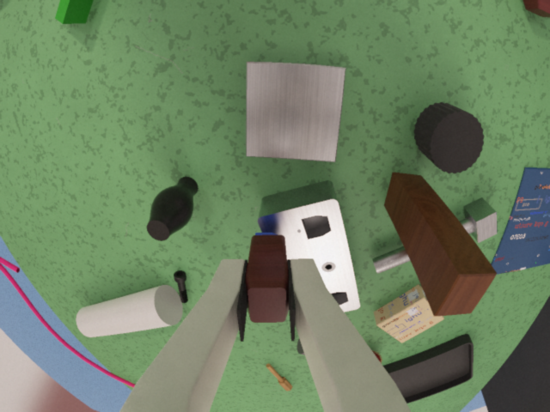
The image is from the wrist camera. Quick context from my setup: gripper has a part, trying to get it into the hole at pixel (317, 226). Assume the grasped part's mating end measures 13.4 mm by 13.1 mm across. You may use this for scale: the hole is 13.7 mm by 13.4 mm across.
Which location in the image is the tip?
(268, 244)
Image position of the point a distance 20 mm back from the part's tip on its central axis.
(268, 264)
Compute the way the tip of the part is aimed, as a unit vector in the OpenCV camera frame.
[-0.01, -0.34, 0.94]
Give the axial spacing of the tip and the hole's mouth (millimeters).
6.1
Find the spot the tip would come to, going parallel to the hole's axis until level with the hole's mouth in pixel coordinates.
(269, 236)
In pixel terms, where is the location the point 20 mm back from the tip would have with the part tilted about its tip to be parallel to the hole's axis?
(265, 270)
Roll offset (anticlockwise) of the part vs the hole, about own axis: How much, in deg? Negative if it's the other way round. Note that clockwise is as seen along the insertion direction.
-17
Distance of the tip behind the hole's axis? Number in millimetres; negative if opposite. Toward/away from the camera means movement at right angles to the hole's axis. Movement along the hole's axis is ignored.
+6.8
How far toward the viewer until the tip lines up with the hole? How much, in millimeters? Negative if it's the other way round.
+6.8
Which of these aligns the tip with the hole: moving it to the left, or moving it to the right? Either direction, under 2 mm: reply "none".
Right
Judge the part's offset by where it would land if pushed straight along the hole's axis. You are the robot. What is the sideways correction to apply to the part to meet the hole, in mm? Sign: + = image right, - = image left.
+24.6 mm
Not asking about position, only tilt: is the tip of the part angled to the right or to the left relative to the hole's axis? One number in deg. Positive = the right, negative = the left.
-4
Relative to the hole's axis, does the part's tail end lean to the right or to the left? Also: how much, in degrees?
4° right
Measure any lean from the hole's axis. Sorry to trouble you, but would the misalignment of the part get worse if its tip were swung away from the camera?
Yes
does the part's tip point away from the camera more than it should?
yes
